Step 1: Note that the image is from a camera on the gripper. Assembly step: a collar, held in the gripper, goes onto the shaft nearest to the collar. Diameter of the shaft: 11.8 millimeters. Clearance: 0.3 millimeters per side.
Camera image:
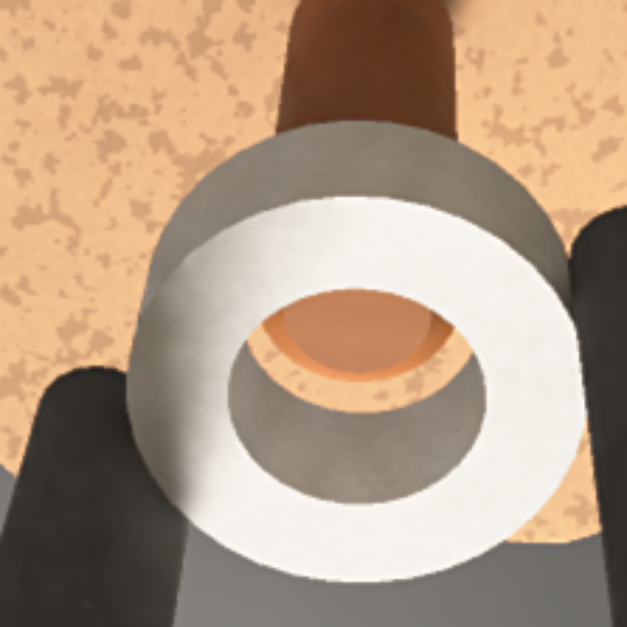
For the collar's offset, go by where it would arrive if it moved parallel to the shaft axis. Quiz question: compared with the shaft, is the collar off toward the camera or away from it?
Toward it
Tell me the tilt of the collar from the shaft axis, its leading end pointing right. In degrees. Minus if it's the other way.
0
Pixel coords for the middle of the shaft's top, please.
(357, 311)
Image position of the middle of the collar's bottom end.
(361, 311)
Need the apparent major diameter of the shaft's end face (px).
148 px
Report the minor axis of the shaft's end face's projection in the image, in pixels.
126 px
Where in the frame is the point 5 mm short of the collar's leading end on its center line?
(358, 365)
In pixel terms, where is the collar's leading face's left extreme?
(146, 301)
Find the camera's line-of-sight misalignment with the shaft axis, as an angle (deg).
31 deg
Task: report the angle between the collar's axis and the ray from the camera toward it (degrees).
31 deg
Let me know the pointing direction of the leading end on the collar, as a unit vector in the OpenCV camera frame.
[0.00, -0.49, 0.87]
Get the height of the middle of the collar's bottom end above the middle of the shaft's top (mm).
8.8 mm
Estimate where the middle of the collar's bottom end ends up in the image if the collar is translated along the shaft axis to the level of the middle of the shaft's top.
(365, 227)
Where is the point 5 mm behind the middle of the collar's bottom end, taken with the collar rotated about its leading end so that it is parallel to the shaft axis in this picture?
(358, 365)
